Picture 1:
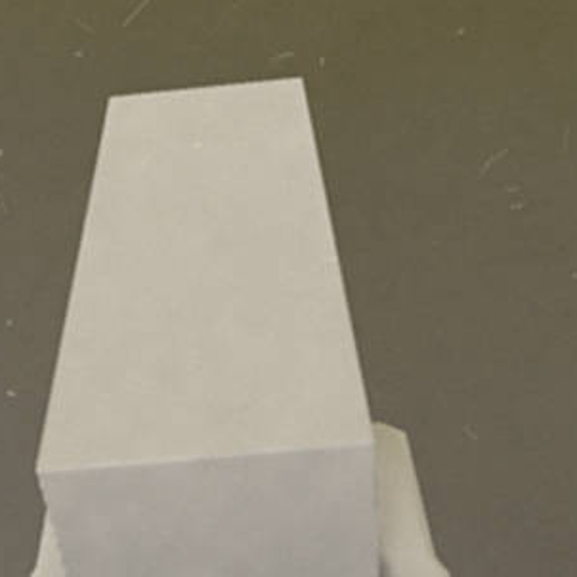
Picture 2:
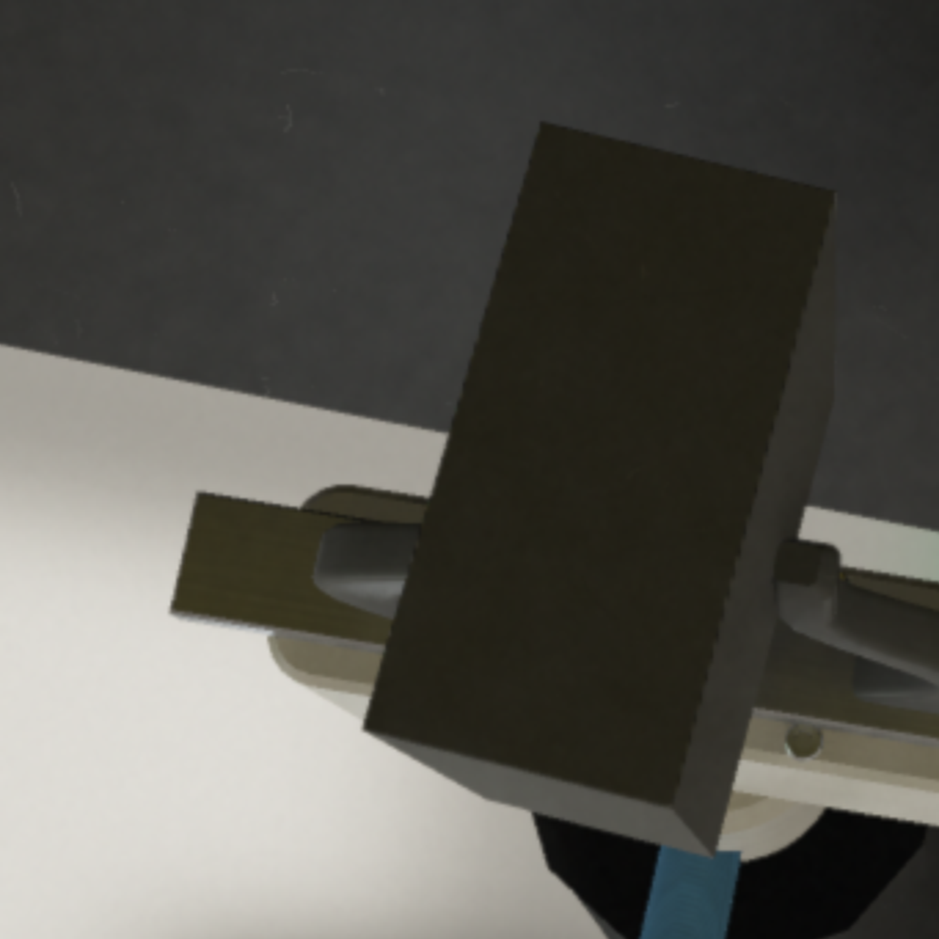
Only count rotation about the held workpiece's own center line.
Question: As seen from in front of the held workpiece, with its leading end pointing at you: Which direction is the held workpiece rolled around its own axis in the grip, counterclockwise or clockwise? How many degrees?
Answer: 5 deg clockwise

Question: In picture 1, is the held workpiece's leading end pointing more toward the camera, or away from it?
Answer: Away

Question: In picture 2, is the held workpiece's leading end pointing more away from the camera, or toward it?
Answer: Toward
